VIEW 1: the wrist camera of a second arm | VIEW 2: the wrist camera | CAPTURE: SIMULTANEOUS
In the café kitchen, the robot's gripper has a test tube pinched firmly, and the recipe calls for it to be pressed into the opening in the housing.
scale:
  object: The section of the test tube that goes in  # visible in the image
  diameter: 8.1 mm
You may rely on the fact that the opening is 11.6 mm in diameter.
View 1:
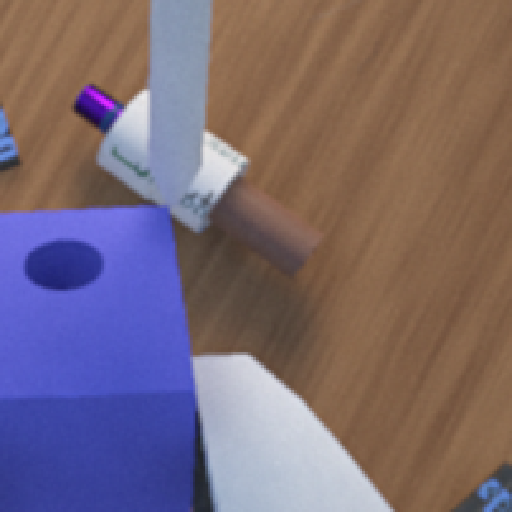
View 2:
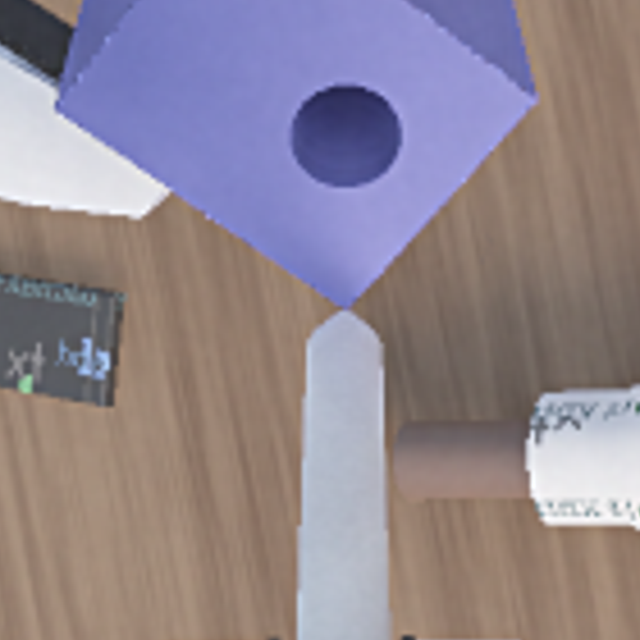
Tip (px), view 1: [172, 202]
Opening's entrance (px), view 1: [63, 264]
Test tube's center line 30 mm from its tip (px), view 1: [180, 23]
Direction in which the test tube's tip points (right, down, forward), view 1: [0.06, 0.76, 0.65]
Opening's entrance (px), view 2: [345, 137]
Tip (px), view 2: [344, 317]
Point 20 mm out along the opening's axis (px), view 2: [349, 225]
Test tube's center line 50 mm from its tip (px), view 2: [343, 602]
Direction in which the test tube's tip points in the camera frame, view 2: [0.02, -0.56, 0.83]
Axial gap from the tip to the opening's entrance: 0.2 mm
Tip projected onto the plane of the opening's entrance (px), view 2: [344, 317]
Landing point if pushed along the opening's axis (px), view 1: [172, 203]
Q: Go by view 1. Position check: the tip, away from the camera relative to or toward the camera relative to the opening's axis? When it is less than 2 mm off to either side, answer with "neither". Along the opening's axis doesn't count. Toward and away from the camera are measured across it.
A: Away
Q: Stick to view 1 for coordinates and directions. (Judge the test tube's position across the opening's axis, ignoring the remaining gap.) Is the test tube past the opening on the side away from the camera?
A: Yes
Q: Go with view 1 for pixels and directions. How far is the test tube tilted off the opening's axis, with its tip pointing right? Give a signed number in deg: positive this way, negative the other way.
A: -1
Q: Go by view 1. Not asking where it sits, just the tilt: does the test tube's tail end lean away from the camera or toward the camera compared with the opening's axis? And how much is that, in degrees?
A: Toward, 1°
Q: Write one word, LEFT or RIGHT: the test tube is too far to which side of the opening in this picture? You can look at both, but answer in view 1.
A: RIGHT
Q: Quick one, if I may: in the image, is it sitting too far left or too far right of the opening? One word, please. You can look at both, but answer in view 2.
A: left
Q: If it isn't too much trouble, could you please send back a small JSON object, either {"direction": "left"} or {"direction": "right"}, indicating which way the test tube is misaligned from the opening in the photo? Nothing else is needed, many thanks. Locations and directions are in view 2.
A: {"direction": "left"}
